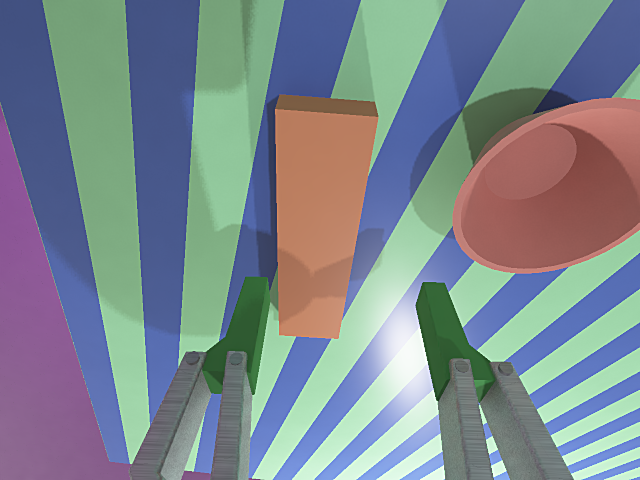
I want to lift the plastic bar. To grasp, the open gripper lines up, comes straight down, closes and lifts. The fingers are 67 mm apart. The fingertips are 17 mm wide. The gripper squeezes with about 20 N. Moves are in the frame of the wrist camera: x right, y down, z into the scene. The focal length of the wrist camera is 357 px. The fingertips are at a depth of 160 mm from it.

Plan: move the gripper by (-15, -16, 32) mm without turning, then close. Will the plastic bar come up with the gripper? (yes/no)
no
